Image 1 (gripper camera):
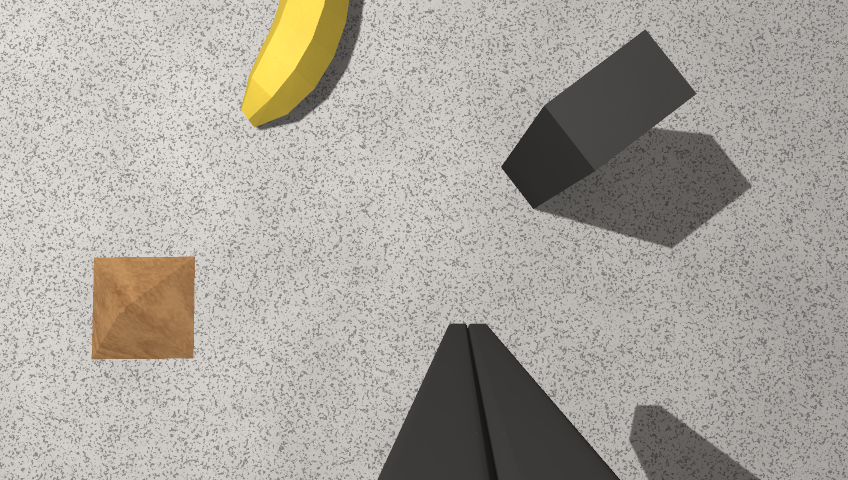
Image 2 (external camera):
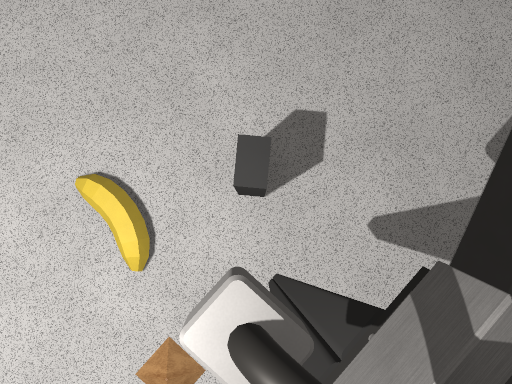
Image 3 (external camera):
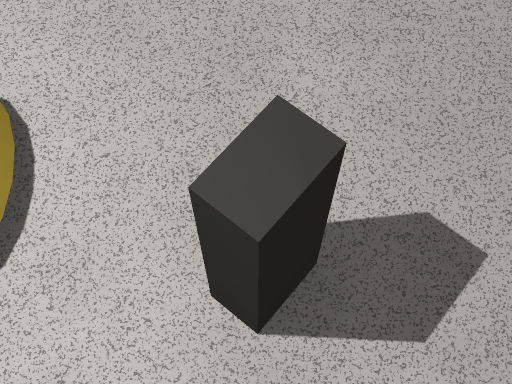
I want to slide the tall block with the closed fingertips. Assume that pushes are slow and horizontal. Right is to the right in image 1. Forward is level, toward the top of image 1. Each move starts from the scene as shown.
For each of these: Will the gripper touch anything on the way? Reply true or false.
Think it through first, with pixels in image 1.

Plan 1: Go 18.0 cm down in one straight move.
Path of the gripper's tip: (467, 350) to (443, 309)
Height above the table: 17.1 cm to -0.9 cm
After 17.0 cm, a finger hits the table at (439, 322).
Answer: true

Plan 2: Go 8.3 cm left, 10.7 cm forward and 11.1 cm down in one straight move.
Path of the gripper's tip: (467, 350) to (252, 66)
Height above the table: 17.1 cm to 6.0 cm
Nothing is in the way.
Answer: false

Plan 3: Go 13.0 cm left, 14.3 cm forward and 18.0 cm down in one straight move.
Path of the gripper's tip: (467, 350) to (201, 44)
Height above the table: 17.1 cm to -0.8 cm
After 24.9 cm, a finger hits the table at (205, 64).
Answer: true

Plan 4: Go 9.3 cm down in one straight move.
Path of the gripper's tip: (467, 350) to (450, 321)
Height above the table: 17.1 cm to 7.8 cm
Nothing is in the way.
Answer: false
